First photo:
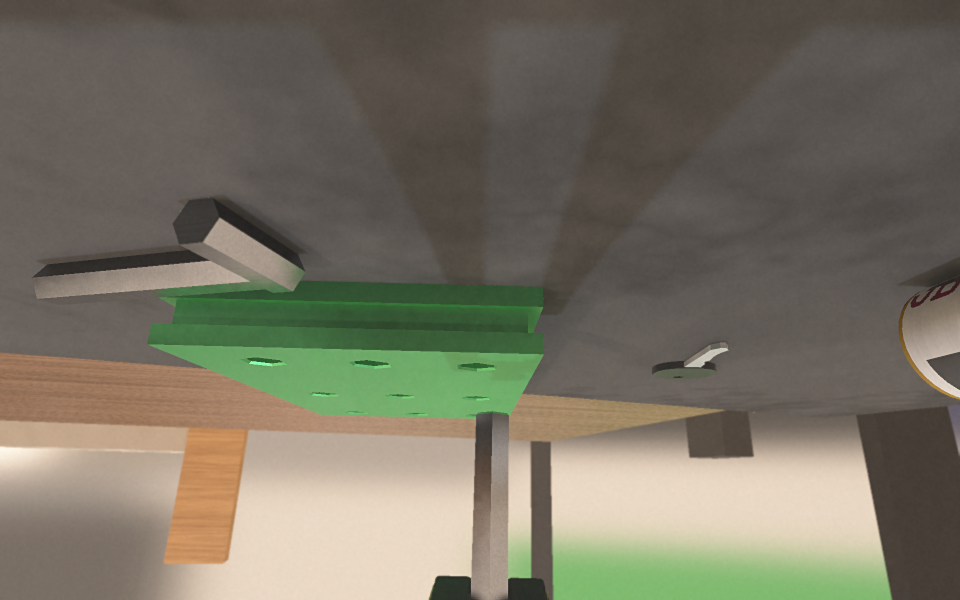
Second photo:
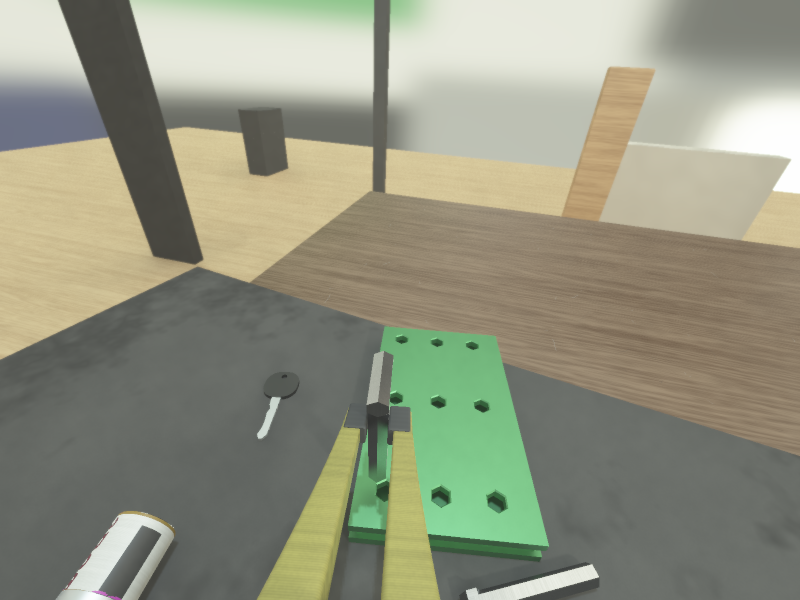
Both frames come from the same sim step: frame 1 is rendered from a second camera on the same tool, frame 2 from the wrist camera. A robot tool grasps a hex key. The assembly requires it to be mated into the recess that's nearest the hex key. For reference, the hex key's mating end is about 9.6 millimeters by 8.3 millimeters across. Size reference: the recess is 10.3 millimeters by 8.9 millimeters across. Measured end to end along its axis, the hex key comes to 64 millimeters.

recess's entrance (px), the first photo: [477, 367]
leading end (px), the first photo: [492, 414]
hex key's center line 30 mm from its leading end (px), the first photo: [490, 542]
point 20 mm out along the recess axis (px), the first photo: [475, 446]
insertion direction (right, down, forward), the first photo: [0.02, -0.95, 0.32]
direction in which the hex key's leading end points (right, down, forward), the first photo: [0.03, -0.92, 0.39]
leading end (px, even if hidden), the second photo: [377, 473]
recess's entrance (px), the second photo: [385, 489]
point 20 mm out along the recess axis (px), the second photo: [386, 467]
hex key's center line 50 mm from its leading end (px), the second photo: [378, 412]
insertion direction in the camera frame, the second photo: [-0.05, 0.84, 0.54]
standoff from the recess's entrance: 12 mm
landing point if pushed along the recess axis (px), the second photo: [377, 486]
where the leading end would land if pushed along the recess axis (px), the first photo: [493, 368]
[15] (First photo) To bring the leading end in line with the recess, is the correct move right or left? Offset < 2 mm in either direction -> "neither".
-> left
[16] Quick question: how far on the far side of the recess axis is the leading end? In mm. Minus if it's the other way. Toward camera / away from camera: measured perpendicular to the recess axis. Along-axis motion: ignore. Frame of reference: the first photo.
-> 1
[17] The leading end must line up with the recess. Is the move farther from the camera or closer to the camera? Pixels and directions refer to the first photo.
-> closer
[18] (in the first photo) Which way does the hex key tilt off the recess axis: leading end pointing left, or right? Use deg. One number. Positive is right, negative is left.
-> 0
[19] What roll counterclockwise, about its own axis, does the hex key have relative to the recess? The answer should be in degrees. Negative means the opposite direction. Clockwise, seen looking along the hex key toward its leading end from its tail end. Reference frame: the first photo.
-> 2
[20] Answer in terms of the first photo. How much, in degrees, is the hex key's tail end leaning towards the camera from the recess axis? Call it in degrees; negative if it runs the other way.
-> 4
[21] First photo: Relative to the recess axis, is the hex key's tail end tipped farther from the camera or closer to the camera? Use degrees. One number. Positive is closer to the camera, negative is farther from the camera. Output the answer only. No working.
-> 4
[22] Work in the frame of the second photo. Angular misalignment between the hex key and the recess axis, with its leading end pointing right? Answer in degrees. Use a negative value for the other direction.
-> 0
